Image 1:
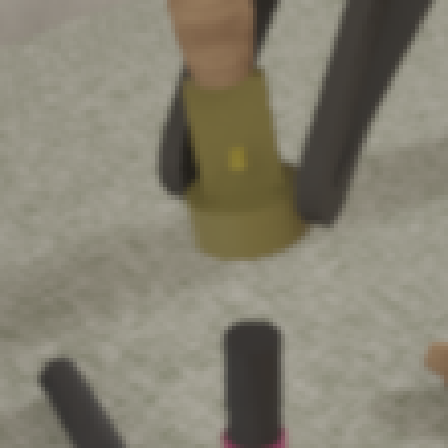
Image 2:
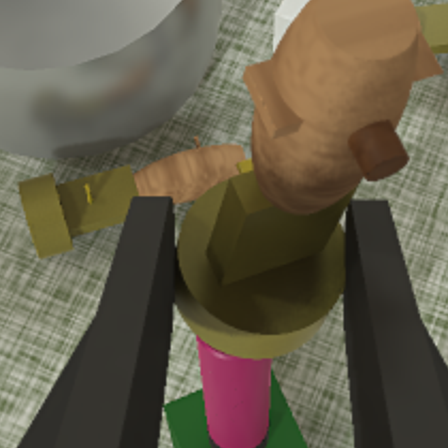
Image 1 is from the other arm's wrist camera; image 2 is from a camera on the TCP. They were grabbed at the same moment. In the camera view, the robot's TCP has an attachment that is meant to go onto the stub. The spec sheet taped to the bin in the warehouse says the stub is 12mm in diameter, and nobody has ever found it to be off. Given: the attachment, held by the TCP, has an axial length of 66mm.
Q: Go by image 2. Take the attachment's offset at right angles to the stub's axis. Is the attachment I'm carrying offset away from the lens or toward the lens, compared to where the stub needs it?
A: It's offset toward the lens.

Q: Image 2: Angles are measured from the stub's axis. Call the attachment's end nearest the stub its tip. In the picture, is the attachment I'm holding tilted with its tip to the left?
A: Yes

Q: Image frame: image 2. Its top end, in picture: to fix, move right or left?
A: left

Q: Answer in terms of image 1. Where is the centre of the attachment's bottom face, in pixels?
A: (253, 231)

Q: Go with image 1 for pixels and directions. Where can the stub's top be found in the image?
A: (252, 336)

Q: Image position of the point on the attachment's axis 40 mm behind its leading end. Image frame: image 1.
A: (216, 41)

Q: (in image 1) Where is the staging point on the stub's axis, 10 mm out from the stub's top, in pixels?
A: (251, 294)

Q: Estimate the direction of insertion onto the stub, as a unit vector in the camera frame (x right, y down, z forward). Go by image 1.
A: [0.03, 0.79, 0.62]

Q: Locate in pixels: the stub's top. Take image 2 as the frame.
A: (231, 267)

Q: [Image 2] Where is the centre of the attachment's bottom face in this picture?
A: (252, 280)

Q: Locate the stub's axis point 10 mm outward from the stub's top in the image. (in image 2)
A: (230, 242)

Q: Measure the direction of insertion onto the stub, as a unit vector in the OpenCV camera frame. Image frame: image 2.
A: [-0.01, 0.44, 0.90]

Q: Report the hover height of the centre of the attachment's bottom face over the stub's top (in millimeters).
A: 18.1 mm

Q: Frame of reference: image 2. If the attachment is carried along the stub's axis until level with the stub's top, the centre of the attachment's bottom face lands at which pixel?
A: (252, 323)

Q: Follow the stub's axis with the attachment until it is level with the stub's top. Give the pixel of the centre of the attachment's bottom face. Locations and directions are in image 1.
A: (255, 307)

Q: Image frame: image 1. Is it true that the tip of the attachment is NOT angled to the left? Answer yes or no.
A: yes

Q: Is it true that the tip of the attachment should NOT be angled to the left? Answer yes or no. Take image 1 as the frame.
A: no

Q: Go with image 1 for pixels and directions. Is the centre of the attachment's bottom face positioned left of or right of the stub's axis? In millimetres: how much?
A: Right, 0.6 mm
